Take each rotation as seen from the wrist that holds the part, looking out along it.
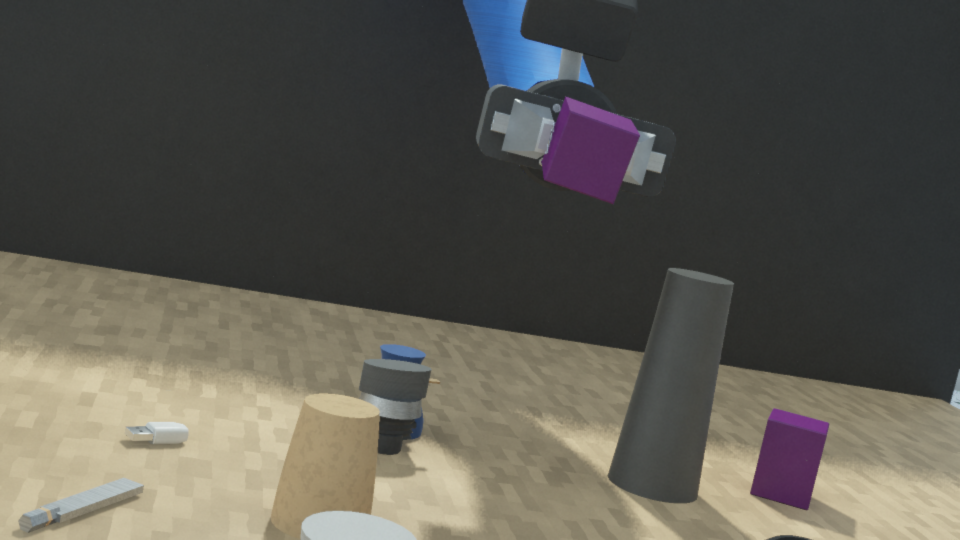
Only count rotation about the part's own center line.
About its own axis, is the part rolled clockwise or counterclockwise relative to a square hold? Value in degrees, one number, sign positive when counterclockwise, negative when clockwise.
+5
